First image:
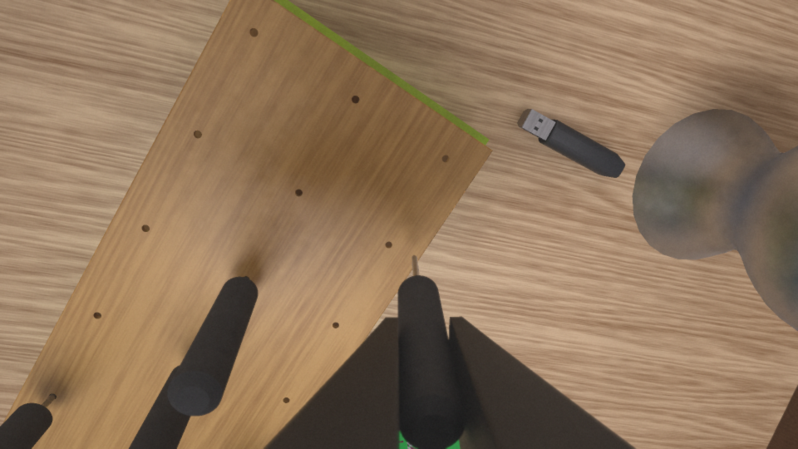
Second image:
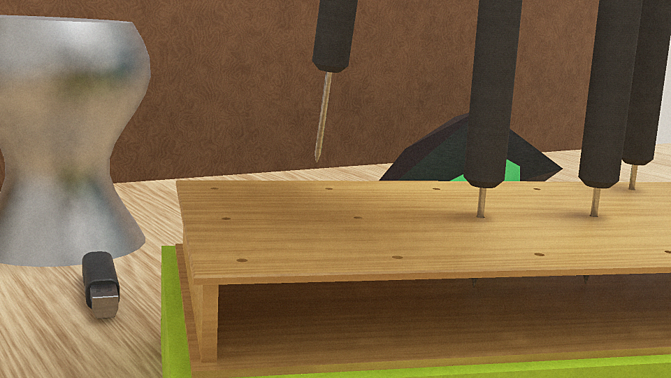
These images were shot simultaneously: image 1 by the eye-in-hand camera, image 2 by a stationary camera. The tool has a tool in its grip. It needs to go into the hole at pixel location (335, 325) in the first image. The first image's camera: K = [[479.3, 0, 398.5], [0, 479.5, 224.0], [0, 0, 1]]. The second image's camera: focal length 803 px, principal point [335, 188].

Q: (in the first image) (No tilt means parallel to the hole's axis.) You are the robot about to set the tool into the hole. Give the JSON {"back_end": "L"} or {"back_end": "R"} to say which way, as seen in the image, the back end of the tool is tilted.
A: {"back_end": "L"}

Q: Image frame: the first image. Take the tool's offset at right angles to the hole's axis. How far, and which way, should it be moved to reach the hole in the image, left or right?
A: 28.9 mm left

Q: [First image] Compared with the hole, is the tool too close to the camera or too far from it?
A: Too close

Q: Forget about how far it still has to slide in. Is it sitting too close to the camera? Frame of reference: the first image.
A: Yes
